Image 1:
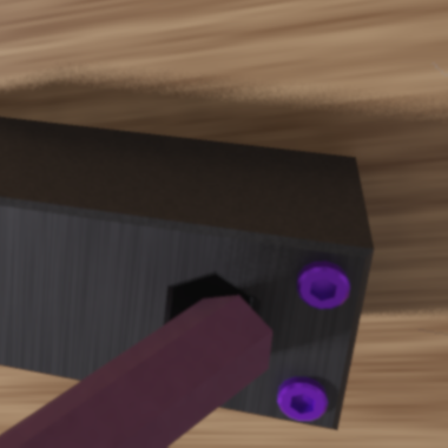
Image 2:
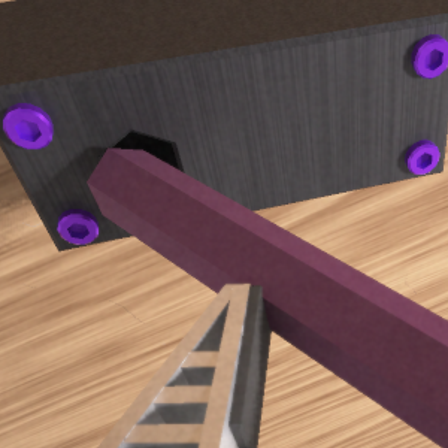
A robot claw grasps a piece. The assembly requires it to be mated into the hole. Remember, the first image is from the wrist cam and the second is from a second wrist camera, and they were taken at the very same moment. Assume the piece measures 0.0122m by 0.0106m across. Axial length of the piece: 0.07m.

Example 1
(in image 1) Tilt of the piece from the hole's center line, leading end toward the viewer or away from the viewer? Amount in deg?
Toward, 1°
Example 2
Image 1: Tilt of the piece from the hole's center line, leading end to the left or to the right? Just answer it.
Right
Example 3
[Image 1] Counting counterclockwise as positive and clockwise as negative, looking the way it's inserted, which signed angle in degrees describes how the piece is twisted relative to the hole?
2°
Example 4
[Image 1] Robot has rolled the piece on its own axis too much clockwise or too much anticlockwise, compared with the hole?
anticlockwise
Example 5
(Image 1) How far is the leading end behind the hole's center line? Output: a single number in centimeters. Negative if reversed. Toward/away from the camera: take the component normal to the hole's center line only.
0.0
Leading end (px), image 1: (236, 332)
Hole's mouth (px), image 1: (210, 315)
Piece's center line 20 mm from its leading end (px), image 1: (145, 398)
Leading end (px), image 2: (121, 182)
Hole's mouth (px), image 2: (143, 169)
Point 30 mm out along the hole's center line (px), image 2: (161, 295)
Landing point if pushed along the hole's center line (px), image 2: (120, 172)
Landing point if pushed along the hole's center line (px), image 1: (237, 321)
